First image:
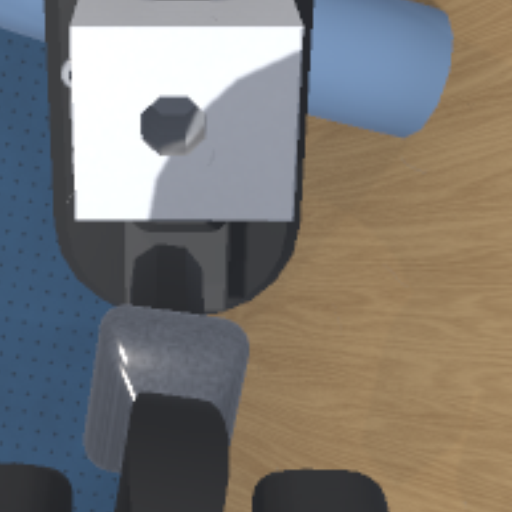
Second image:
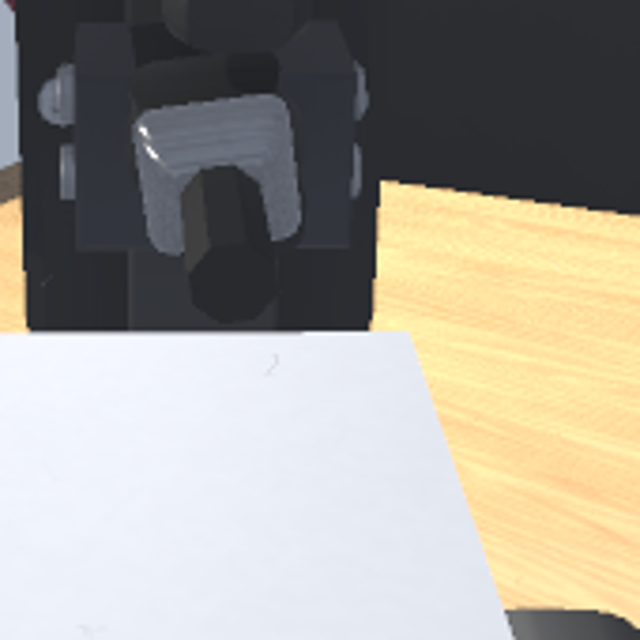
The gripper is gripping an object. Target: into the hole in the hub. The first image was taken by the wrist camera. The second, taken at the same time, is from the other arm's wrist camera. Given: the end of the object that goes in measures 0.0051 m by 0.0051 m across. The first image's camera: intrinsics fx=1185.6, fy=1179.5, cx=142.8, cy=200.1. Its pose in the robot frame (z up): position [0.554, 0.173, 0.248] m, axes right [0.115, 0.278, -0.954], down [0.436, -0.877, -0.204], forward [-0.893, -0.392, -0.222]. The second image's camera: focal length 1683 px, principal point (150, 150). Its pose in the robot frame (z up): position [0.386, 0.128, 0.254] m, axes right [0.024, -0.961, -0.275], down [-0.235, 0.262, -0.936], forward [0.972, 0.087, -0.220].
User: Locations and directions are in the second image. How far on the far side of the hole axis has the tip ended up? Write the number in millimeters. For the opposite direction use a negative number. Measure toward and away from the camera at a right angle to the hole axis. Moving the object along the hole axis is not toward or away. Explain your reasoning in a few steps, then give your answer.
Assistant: The second image: tip at (233, 284), hole at (178, 515)
The first image: tip at (166, 273), hole at (173, 126)
Let g be the gap along the axis, d the offset away from the second image's camera, and s the offset to the right in the second image
s ≈ 3.8 mm
In the second image it looks 12.6 mm out along the axis: 0.56 g - 0.83 d + 0.04 s = 12.6
In the first image it looks -0.5 mm across the axis (right is positive): 0.99 d - 0.11 s = -0.5
Solving: g = 22.1 mm, d = -0.1 mm
Answer: -0.1
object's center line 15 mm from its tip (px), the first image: (165, 380)
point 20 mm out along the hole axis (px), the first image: (173, 216)
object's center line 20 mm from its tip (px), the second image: (214, 153)
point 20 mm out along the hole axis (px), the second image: (167, 309)
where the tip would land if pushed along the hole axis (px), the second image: (264, 506)
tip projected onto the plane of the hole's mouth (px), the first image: (167, 164)
